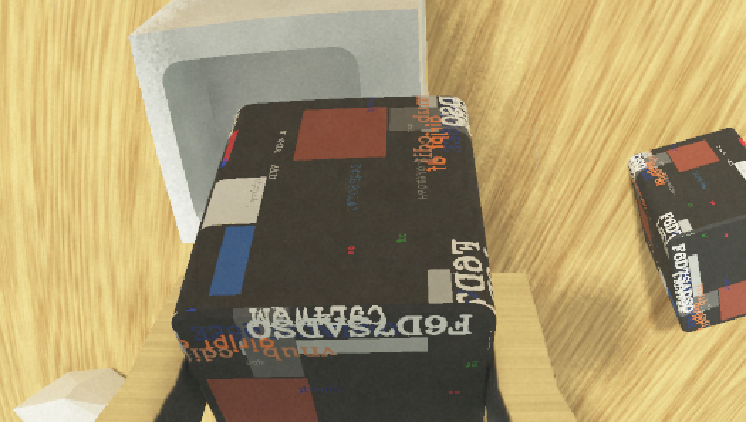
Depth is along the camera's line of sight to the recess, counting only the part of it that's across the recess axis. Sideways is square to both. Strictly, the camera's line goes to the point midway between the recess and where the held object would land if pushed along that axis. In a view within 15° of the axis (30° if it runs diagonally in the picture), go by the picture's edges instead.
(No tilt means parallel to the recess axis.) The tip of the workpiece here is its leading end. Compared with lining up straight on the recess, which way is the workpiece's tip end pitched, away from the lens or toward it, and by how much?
Toward the lens, 6°
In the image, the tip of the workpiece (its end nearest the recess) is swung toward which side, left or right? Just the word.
left
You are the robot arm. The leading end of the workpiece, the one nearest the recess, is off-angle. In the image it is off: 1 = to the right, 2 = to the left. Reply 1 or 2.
2
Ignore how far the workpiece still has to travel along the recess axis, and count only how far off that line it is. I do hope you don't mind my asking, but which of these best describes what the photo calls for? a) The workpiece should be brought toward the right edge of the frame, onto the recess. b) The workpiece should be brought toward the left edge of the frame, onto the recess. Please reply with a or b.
b
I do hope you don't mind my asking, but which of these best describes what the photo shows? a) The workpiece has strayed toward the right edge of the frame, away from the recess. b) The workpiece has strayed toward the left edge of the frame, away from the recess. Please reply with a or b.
a
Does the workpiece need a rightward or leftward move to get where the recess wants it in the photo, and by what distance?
Leftward, 25.1 mm
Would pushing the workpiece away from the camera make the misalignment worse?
No
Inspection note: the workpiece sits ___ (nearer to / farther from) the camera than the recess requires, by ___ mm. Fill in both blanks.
Nearer to, 10.9 mm
